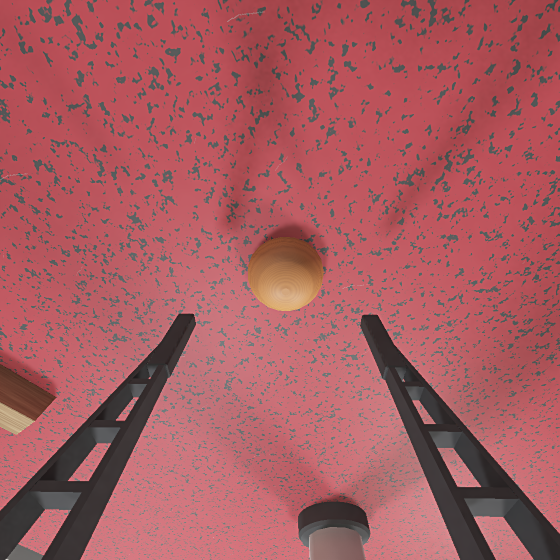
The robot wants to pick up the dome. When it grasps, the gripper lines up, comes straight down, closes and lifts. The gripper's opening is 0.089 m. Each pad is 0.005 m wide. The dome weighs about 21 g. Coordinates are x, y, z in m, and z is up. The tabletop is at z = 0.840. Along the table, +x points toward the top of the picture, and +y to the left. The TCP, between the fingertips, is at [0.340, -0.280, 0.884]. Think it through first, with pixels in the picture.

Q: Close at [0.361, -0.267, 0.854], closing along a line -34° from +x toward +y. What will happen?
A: Open fingertips: [222, 311] and [300, 198]
Their height above the table: 0.014 m
Way in: clear.
The fingers overlap it by 0.002 m from their tips.
They only catch its edge, so the first finger pushes it aside.
Answer: A finger catches its edge, and pushes it aside.
